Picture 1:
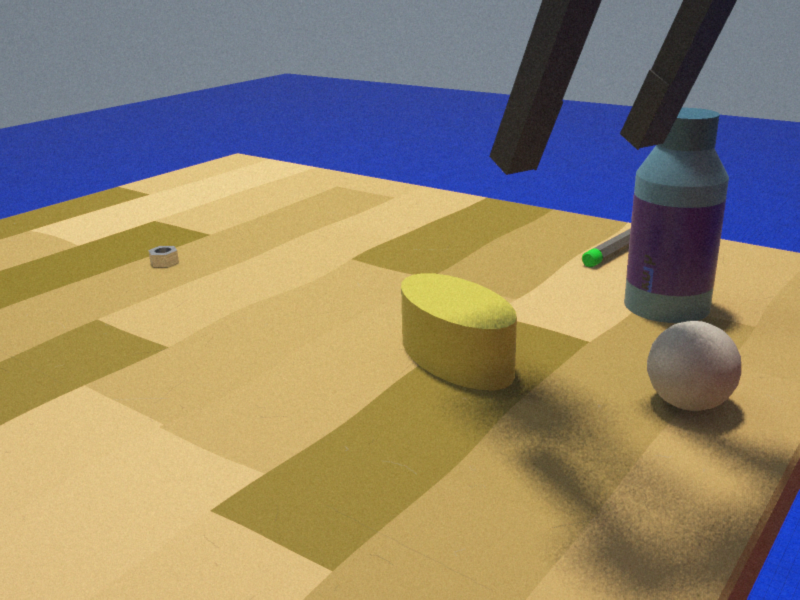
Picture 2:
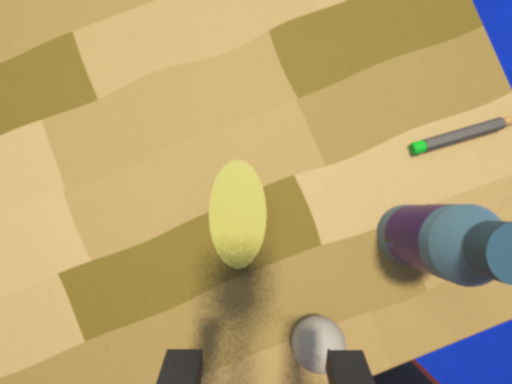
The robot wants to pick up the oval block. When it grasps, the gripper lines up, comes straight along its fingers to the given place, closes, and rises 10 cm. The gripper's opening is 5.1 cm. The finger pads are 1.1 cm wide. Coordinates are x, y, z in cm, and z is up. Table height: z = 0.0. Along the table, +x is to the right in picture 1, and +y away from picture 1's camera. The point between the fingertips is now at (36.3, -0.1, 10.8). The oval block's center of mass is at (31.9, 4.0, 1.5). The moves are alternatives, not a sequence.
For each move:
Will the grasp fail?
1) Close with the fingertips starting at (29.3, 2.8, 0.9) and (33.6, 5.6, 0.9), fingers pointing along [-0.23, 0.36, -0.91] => No
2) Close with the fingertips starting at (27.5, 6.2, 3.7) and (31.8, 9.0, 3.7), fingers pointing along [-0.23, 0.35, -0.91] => Yes
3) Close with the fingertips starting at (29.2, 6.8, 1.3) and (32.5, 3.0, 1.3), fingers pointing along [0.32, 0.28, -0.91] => Yes
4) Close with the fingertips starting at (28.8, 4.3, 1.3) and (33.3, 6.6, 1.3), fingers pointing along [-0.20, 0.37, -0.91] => No
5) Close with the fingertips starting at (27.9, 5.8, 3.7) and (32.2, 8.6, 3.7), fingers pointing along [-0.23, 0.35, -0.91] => Yes
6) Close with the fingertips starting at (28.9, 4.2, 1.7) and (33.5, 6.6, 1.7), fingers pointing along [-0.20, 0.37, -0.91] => No
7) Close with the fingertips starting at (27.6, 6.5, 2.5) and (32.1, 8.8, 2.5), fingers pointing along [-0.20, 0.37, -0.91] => Yes
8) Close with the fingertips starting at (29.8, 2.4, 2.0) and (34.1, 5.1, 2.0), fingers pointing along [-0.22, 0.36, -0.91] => No
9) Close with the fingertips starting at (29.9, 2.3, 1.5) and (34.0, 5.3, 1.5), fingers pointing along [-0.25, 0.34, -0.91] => No
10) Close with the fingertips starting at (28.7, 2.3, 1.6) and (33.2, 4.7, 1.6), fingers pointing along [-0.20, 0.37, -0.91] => Yes
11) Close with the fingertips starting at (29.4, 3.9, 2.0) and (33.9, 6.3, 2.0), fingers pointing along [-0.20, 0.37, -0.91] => No
